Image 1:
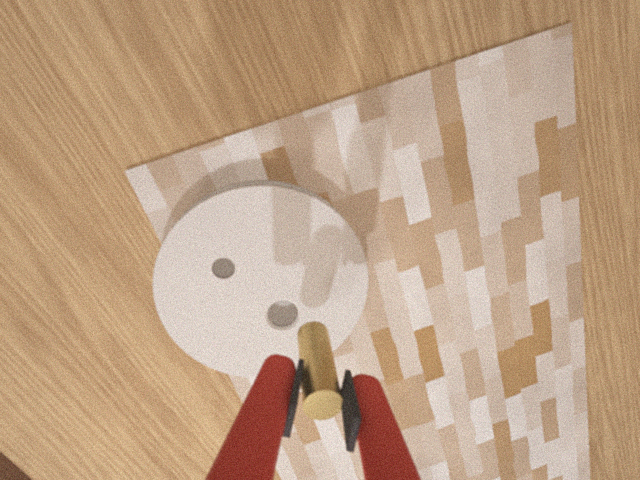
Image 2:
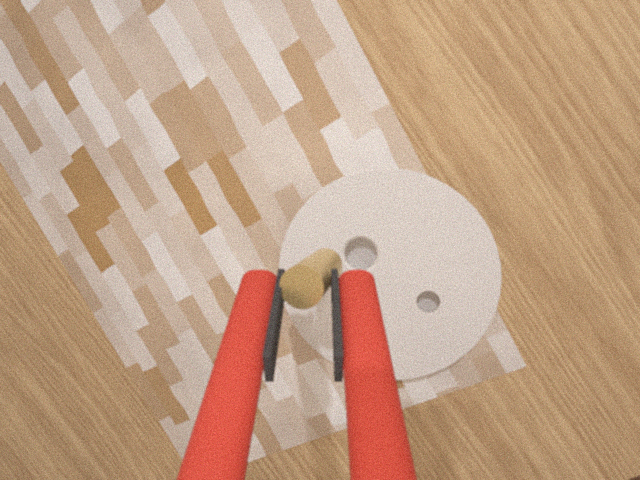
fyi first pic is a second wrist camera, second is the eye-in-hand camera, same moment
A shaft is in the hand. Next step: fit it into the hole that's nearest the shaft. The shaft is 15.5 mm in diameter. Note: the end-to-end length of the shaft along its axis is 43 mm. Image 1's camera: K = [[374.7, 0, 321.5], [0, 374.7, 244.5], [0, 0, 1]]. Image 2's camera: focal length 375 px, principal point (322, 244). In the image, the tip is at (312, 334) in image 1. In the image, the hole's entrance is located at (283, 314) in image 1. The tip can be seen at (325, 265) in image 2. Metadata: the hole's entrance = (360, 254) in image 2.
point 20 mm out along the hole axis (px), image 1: (285, 336)
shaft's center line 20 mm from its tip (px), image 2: (316, 273)
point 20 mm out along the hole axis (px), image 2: (354, 265)
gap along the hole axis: 17.9 mm
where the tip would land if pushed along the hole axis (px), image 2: (333, 255)
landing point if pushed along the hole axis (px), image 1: (308, 315)
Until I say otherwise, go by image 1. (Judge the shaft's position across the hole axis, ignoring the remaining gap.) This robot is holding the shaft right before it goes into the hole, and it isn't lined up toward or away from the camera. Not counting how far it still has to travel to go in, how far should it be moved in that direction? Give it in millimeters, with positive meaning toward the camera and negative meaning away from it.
+3.2 mm
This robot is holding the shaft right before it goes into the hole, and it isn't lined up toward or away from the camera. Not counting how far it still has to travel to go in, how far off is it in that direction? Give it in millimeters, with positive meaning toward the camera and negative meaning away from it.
-3.2 mm
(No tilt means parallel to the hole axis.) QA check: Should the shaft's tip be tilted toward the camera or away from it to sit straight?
The tip should be tilted 4° away from the camera.
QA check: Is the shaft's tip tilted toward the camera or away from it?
The tip is tilted 4° toward the camera.
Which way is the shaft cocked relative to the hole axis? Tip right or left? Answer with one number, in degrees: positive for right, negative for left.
3
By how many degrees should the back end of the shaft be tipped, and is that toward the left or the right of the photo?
3°, toward the right.
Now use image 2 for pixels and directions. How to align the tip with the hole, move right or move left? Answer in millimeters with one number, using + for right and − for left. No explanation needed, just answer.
13.4
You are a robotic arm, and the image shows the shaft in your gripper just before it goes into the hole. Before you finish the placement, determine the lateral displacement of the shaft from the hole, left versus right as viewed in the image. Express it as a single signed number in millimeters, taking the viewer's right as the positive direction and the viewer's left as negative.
-13.4 mm
